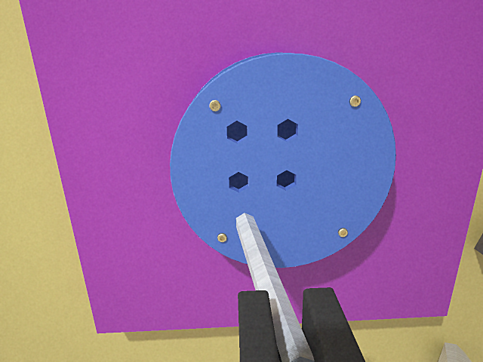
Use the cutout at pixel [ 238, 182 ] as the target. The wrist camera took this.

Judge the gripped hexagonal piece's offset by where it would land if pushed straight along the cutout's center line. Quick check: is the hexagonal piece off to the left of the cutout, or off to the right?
It's off to the right.

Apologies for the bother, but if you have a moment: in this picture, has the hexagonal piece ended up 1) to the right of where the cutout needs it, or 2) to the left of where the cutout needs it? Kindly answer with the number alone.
1

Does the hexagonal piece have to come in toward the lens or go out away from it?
in

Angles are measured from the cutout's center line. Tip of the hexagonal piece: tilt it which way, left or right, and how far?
7.0° to the right

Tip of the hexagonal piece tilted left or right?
Left

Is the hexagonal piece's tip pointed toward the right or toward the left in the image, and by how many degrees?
Toward the left, 7.0°
